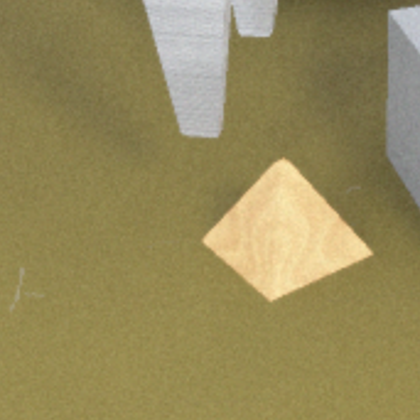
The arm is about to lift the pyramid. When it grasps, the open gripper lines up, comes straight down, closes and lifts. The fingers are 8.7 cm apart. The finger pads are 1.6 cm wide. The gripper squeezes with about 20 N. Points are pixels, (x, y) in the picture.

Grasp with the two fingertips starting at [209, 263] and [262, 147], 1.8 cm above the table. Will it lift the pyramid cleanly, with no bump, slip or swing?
No
